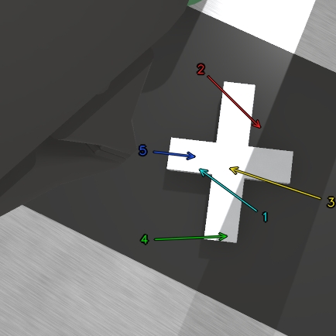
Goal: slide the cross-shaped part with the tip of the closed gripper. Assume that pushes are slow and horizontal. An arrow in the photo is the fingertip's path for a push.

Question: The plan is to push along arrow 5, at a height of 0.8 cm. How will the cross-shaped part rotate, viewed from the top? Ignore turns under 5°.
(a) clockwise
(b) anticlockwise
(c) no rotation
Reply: c
